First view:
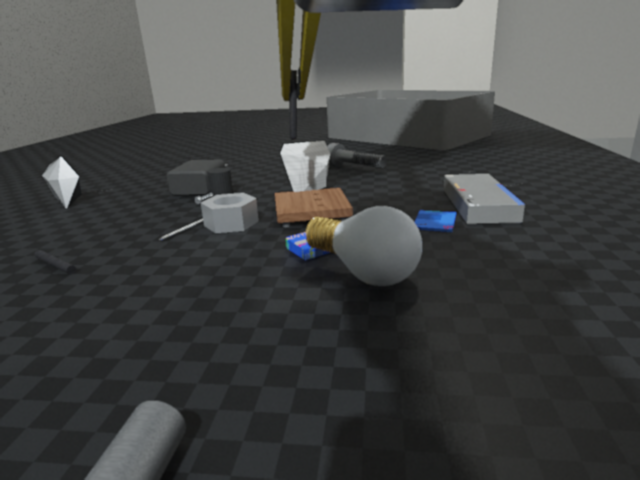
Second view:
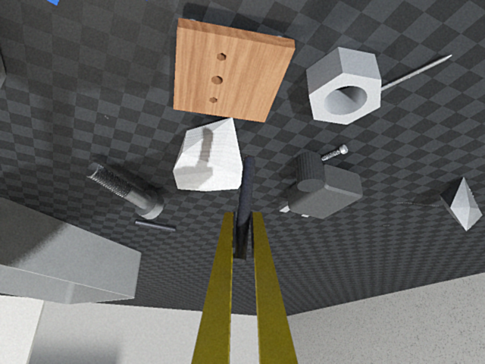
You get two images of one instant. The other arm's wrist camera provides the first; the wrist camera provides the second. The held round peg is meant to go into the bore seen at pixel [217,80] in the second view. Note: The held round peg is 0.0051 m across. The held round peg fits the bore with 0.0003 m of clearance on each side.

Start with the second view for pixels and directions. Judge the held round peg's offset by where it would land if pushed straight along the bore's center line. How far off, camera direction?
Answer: 1 mm too close to the camera.
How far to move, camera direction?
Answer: 1 mm away from the camera.
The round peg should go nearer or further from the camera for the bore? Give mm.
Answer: Further, 1 mm.
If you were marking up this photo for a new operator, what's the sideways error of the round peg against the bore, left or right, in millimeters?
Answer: Right, 15 mm
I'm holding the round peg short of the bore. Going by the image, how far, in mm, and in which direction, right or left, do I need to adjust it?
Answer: 15 mm, left
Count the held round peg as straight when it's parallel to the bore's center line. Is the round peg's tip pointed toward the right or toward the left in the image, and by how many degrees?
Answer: Toward the right, 4.9°
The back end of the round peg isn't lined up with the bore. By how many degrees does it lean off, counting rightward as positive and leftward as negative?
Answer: -4.9°
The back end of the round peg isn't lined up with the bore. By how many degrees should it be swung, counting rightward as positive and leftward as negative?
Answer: +4.9°
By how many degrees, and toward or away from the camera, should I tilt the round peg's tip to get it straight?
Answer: 2.3 degrees, away from the camera.
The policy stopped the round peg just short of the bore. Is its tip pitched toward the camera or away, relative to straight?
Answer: Its tip is pitched toward the camera.
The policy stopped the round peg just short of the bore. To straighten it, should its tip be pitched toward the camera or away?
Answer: Its tip should be pitched away from the camera.
